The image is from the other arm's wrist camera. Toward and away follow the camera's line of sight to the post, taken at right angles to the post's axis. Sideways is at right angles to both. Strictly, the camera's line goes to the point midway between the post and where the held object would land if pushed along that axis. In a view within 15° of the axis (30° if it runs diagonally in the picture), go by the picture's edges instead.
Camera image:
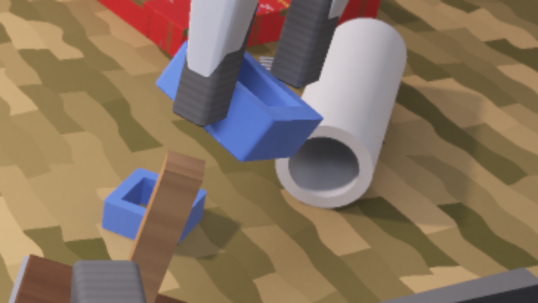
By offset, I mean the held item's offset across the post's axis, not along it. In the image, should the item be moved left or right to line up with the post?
Left
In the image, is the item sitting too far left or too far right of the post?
Right
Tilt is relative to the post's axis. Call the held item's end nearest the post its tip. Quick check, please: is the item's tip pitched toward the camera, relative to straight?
Yes
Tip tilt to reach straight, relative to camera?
10° away from the camera.
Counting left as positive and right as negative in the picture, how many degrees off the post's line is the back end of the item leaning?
-15°
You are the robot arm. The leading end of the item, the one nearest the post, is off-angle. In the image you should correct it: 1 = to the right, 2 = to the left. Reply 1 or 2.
1
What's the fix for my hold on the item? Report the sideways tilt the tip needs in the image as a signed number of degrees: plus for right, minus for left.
15°
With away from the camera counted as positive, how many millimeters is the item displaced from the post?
2.0 mm
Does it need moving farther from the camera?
No.
